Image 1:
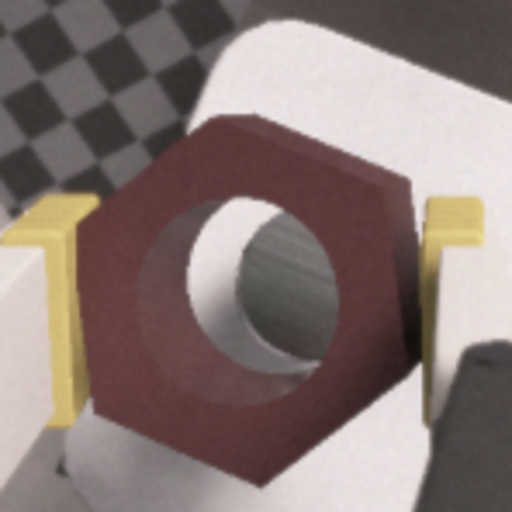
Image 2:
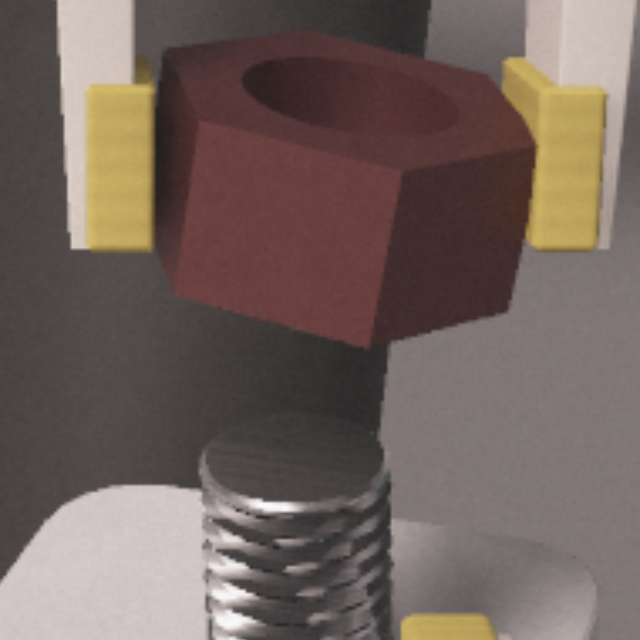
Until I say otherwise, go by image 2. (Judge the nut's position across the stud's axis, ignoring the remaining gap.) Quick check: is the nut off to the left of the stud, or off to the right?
It's off to the right.
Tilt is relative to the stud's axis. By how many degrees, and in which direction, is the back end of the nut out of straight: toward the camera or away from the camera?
3.5°, away from the camera
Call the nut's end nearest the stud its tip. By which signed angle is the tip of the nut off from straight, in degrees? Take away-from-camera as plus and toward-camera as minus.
-3.5°
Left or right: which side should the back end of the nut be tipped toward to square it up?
Left
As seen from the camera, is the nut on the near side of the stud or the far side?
near
